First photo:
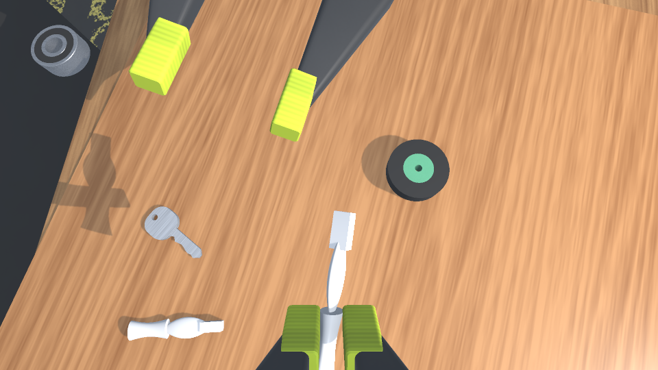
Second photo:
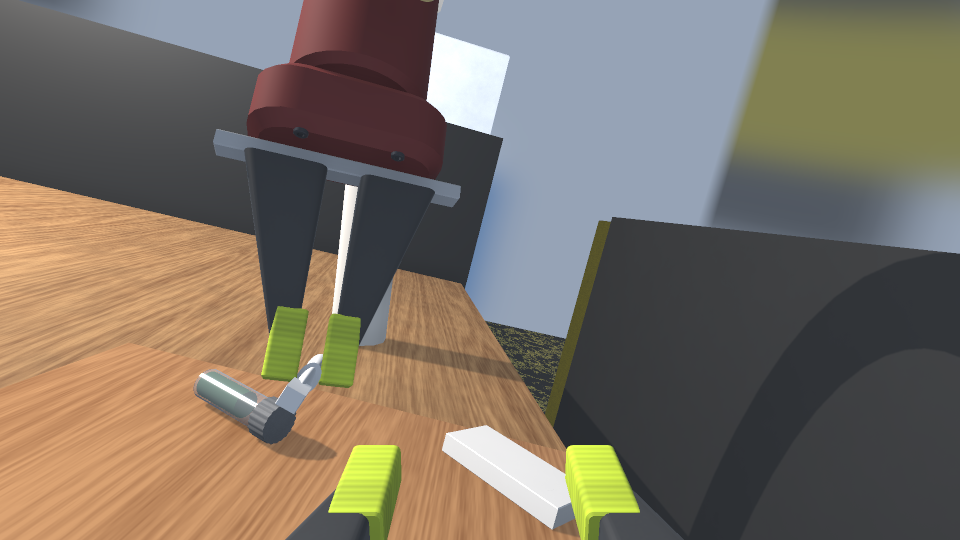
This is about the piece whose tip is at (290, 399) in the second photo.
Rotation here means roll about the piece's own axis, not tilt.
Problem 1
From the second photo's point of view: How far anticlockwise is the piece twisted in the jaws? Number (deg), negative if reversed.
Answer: -22
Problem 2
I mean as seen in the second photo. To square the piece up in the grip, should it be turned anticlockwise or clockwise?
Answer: anticlockwise
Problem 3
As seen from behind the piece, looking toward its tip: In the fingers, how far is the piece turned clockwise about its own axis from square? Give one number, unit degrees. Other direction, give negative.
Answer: -22
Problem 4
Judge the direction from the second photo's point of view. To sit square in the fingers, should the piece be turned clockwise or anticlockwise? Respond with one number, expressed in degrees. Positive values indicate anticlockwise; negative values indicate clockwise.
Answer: 22
